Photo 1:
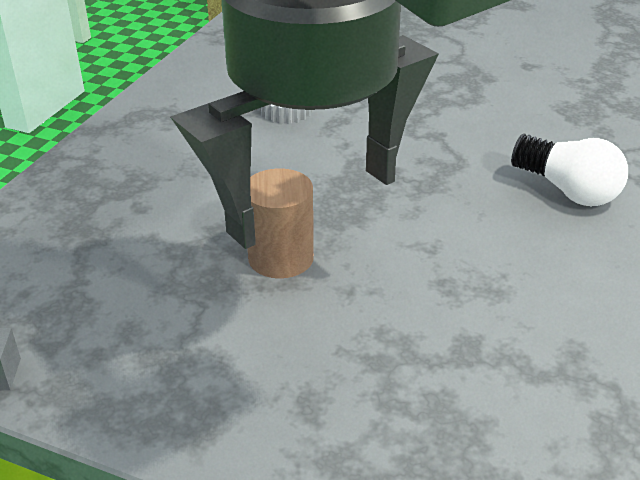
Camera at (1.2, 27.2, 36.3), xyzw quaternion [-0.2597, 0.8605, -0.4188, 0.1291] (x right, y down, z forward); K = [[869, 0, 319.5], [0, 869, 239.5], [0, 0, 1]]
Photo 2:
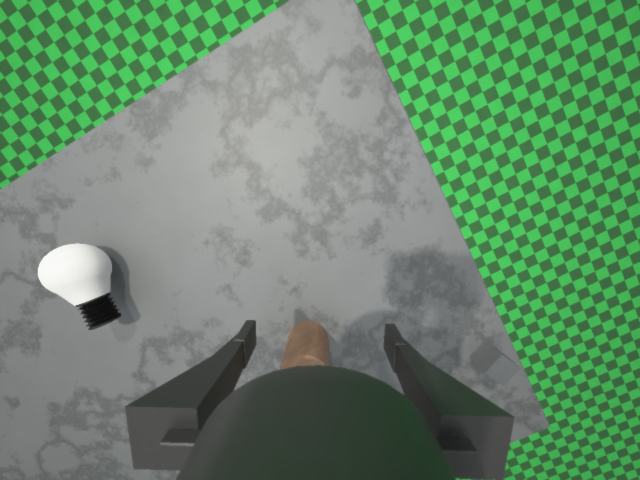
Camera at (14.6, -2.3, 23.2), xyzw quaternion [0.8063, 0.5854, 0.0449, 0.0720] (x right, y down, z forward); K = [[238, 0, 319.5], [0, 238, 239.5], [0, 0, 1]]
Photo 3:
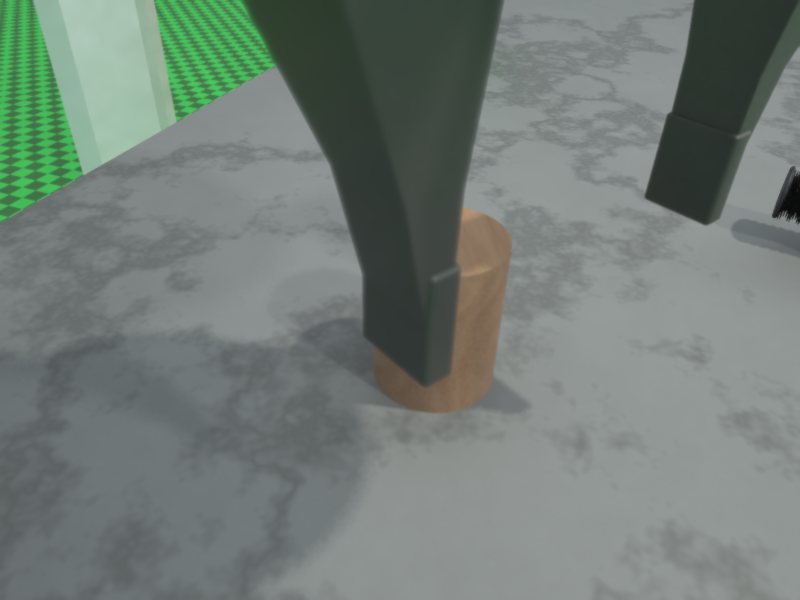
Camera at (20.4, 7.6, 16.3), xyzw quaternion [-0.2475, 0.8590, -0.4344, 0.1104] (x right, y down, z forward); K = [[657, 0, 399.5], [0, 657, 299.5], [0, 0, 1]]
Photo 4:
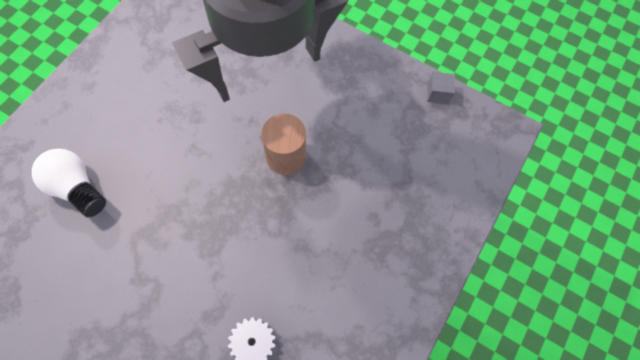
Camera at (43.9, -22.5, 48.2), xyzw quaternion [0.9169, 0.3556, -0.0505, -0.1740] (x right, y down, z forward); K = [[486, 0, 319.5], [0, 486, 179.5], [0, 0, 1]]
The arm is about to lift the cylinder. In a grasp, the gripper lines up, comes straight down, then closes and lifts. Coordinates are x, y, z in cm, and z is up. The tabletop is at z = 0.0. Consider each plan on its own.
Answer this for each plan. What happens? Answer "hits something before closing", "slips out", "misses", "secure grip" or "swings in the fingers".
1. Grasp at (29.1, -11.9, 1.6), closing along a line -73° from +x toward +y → hits something before closing
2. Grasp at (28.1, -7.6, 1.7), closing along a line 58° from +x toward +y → secure grip
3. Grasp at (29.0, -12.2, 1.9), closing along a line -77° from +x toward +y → hits something before closing
